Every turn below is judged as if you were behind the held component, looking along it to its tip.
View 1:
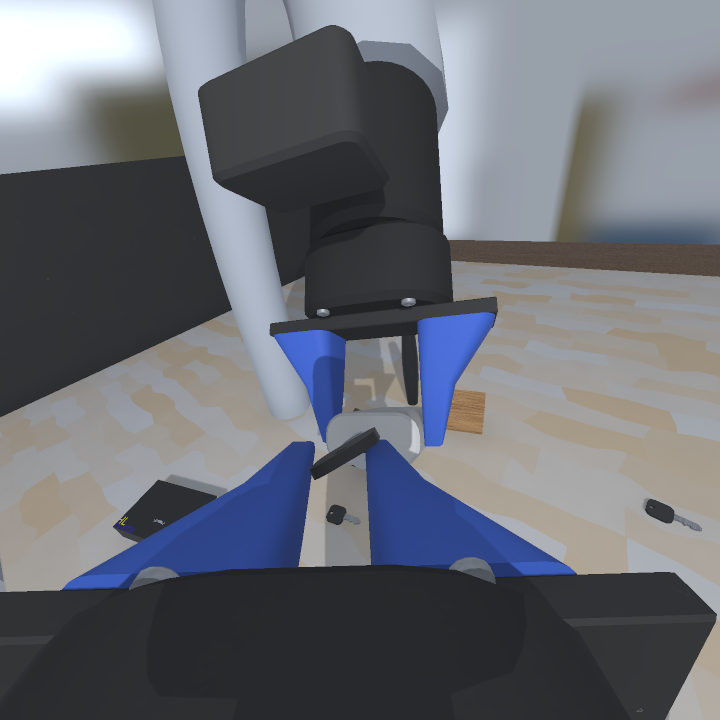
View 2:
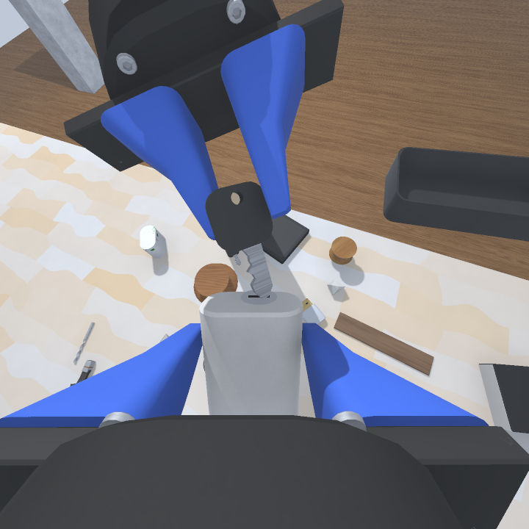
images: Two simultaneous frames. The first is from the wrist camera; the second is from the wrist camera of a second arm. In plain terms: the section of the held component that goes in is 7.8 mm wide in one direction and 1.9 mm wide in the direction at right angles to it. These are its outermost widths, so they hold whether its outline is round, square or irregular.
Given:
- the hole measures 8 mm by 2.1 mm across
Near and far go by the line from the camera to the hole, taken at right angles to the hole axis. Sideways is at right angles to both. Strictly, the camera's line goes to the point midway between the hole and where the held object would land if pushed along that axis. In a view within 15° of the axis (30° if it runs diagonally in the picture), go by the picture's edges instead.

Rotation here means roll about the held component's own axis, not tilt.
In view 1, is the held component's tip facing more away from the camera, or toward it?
away
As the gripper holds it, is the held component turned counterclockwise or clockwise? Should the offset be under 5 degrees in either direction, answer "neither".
counterclockwise
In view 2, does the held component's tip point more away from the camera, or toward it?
away
